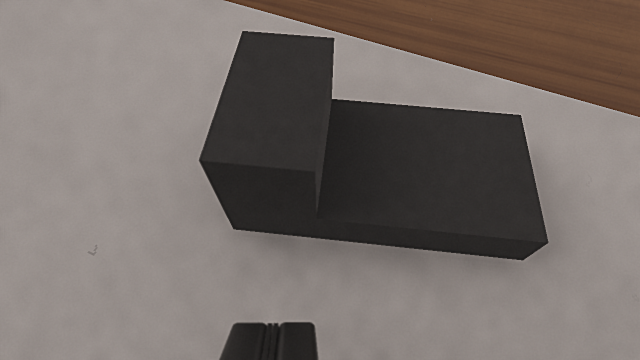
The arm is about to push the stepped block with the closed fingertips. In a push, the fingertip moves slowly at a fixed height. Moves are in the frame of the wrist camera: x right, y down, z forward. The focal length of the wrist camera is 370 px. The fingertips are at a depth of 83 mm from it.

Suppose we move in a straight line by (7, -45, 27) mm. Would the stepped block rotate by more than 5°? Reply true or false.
true

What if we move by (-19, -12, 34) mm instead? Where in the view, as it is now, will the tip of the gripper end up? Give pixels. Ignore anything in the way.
(228, 253)
